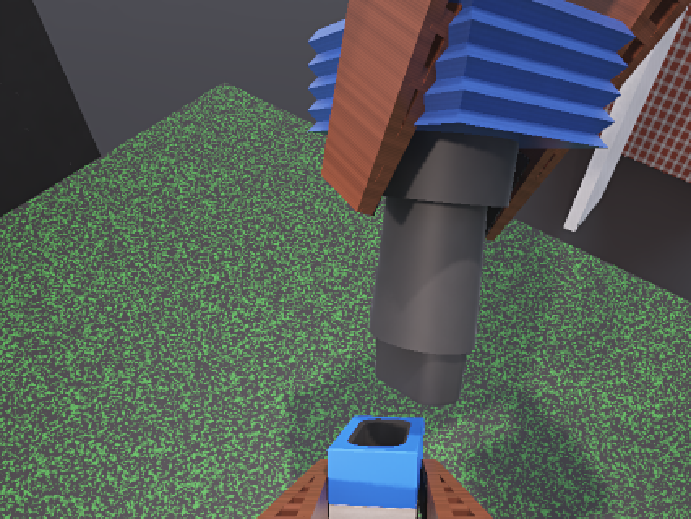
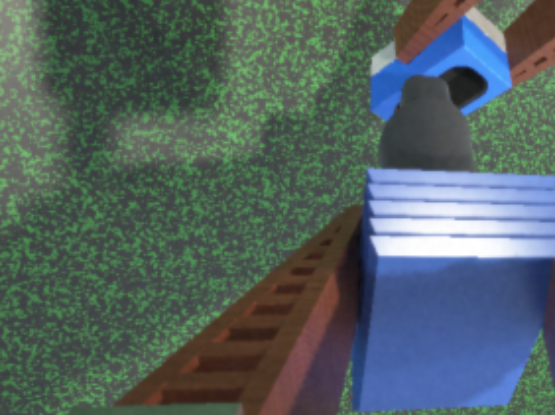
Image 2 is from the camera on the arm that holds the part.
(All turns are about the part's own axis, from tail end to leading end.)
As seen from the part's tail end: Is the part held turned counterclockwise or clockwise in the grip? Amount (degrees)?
11° clockwise

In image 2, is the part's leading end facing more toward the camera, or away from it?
away
